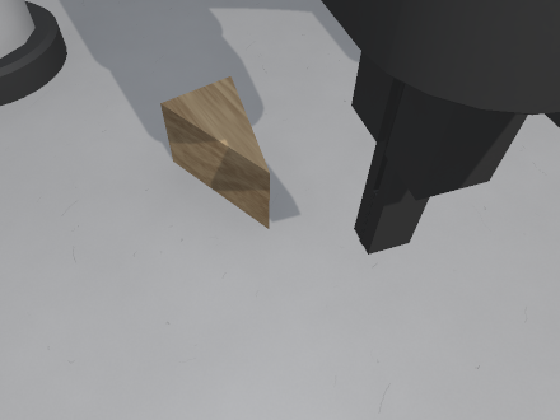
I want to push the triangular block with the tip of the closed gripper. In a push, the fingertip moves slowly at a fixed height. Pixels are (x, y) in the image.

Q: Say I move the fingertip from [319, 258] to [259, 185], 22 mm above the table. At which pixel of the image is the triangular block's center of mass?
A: [221, 145]

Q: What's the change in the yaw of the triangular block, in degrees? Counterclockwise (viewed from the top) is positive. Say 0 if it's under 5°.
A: 0
